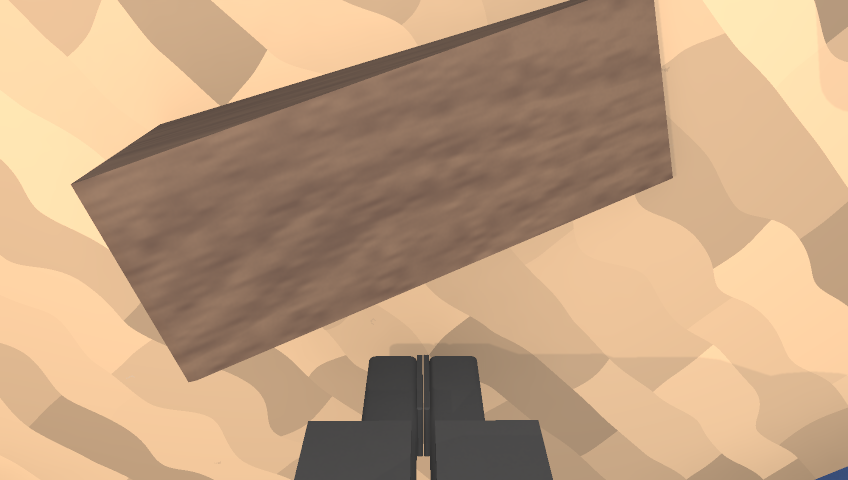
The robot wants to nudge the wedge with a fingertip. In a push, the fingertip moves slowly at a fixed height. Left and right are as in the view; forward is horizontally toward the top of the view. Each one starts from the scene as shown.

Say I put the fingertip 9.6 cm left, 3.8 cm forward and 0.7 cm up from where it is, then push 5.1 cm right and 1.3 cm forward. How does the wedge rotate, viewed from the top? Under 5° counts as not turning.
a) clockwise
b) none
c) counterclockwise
b

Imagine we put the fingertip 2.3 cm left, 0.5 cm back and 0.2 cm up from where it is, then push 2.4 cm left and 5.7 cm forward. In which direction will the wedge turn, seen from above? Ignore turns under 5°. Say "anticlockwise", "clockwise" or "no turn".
clockwise

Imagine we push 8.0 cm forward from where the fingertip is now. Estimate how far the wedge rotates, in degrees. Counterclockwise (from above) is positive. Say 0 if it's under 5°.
28

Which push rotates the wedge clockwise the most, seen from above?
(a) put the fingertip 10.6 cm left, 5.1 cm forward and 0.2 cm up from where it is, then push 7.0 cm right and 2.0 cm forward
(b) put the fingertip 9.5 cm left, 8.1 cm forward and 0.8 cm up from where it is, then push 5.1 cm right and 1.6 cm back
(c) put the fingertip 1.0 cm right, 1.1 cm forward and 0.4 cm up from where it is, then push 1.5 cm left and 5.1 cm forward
(a)

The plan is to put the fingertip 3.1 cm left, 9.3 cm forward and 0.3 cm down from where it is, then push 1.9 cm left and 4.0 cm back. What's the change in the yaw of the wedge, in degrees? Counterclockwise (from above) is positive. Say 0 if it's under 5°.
27

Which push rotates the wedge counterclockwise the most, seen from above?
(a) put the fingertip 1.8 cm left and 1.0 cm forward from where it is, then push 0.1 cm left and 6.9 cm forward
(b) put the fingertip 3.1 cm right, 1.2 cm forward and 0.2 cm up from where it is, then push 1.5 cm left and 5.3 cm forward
(b)

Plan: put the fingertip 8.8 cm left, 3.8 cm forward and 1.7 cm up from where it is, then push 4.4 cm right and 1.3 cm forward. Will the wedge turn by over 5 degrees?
No.
